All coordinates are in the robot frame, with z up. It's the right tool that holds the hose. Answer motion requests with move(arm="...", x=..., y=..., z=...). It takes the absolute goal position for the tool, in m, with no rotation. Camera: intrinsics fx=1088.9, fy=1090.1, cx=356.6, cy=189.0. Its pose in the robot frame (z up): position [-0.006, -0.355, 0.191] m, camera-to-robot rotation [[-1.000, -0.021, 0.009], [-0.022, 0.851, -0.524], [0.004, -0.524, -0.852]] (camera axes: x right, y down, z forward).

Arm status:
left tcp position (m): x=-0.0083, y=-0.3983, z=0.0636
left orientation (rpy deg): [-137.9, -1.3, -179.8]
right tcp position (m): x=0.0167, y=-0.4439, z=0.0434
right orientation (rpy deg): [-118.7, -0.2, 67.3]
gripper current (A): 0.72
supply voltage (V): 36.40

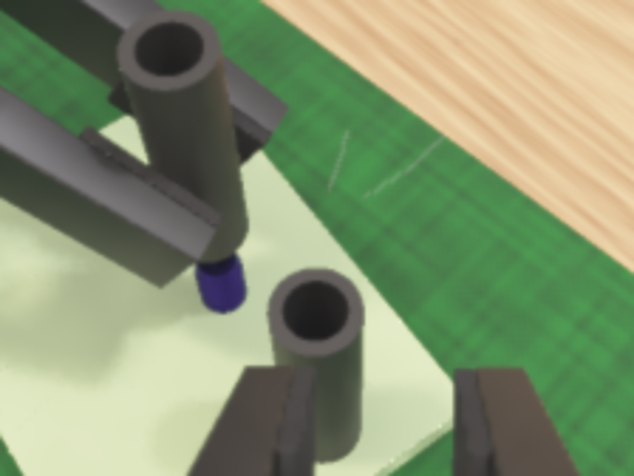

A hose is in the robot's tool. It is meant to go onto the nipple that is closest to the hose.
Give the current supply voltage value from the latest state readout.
36.40 V
